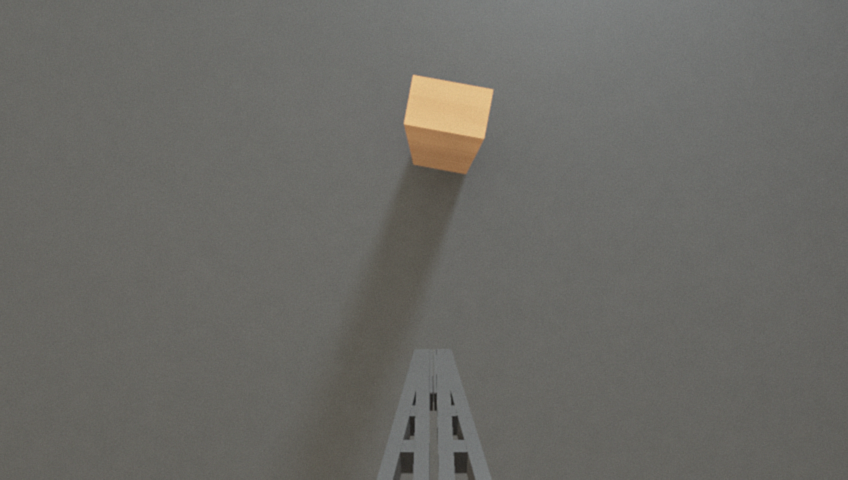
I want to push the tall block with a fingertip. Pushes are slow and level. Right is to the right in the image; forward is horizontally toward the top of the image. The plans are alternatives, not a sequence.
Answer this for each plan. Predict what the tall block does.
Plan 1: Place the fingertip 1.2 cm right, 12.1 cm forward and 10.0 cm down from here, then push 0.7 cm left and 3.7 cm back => It starts to tip over.
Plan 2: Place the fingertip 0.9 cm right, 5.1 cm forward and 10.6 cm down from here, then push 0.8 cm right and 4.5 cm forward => It starts to tip over.
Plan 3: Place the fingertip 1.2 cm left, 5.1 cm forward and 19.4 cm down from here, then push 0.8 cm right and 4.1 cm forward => It slides, and turns clockwise by about 25° (seen from above).
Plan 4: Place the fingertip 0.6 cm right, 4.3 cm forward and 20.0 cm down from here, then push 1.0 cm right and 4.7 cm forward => It slides, and turns counterclockwise by about 30° (seen from above).
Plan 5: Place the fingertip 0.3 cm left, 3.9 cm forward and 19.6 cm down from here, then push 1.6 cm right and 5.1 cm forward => It slides, and turns counterclockwise by about 20° (seen from above).
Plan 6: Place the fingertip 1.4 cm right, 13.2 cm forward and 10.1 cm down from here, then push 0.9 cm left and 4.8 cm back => It starts to tip over.
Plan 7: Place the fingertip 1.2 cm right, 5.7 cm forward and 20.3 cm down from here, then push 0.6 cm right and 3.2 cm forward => It slides, and turns counterclockwise by about 30° (seen from above).
